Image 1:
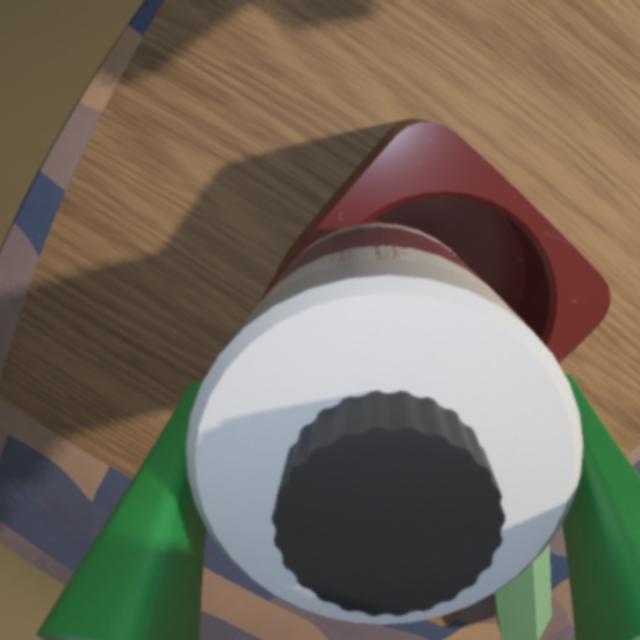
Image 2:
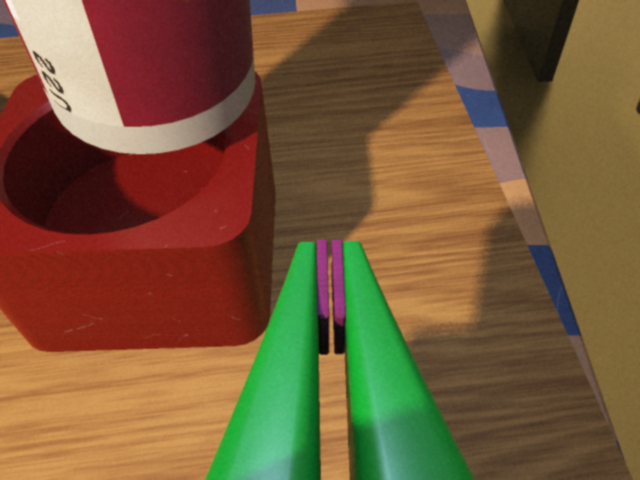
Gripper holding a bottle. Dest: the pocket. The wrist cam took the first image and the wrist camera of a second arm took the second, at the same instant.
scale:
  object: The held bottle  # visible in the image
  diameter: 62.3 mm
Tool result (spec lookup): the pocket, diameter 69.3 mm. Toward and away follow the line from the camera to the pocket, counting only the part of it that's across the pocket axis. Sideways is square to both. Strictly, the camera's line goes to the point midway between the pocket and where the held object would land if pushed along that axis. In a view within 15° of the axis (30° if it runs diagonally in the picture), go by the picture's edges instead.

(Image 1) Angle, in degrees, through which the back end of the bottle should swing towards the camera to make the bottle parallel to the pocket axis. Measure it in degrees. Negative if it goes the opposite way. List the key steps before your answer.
If it were straight, the bottle would be seen about 22° from end-on
It's seen about 16° from end-on
Its back end leans 22 - 16 = 6° closer to the camera, so its leading end points farther from the camera
=> -6

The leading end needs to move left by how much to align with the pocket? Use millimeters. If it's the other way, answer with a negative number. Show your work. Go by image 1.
Leading end at (377,331), pocket at (441,311)
Gap along the axis ≈ 12.0 mm
Pushed straight in, it lands at (376,317)
Its miss has a component of 65.2 px left
Scale that way ≈ 3.29 px/mm
Offset = 65.2 / 3.29 = 19.8 mm
=> -19.8

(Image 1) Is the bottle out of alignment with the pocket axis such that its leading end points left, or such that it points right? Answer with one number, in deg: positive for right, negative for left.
-1

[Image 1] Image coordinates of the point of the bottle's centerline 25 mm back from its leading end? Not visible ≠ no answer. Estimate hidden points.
(379,360)

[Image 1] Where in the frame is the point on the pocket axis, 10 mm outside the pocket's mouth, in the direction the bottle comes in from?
(445,322)

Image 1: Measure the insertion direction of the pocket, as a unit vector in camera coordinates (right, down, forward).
[-0.01, -0.45, 0.89]

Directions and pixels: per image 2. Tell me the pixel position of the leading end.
(156,84)

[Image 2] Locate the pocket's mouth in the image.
(115,145)

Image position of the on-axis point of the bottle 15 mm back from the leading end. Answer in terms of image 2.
(146,45)

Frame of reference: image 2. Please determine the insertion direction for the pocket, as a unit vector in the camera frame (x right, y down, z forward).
[0.02, 0.63, 0.78]

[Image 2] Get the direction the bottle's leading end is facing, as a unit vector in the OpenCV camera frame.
[-0.05, 0.56, 0.83]

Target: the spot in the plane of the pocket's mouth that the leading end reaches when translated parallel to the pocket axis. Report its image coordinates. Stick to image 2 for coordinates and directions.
(165,115)
